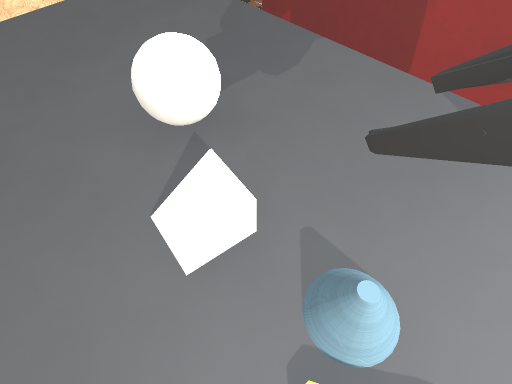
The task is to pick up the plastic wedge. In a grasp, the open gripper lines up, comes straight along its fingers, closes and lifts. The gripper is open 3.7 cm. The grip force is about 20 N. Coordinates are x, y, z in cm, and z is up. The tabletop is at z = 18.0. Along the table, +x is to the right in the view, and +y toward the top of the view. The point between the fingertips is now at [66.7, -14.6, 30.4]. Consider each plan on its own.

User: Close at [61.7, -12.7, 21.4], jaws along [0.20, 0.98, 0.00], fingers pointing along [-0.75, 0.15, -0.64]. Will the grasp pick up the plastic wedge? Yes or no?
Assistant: No

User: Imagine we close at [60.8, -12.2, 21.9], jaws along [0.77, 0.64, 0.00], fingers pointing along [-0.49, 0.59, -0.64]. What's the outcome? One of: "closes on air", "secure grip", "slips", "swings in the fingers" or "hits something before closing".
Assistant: slips

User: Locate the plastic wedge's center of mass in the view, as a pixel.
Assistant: [210, 209]

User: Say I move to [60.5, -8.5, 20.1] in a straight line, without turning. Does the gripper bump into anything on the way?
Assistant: Yes
